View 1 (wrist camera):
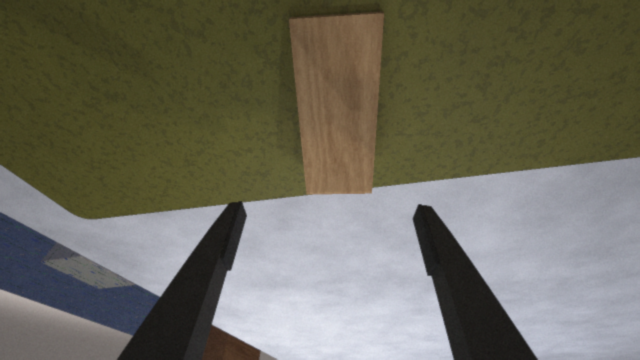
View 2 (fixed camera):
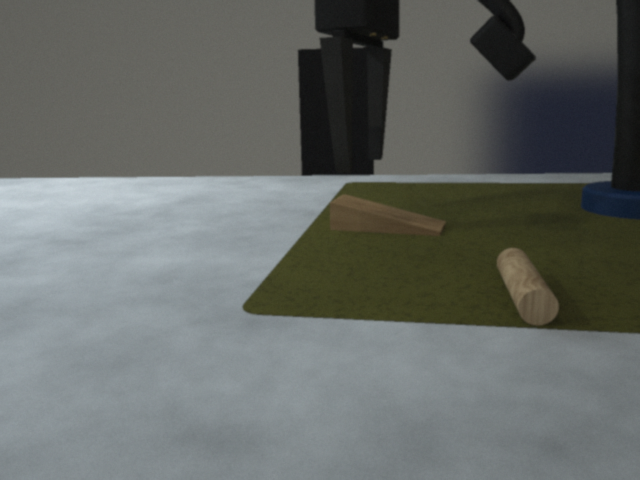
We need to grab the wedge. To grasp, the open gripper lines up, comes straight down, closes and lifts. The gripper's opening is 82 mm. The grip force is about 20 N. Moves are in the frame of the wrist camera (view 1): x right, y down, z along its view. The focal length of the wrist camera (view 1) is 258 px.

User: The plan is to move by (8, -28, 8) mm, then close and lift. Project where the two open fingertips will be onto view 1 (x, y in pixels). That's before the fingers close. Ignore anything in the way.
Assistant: (263, 152) and (424, 154)

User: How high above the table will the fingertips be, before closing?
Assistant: 25 mm

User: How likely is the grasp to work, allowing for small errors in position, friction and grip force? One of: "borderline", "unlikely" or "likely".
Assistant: unlikely

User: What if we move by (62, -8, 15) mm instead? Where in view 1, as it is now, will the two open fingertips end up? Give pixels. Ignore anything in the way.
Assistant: (366, 190) and (520, 193)

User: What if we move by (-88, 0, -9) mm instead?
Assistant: (43, 210) and (222, 213)

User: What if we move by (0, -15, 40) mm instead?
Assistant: (262, 178) and (391, 180)
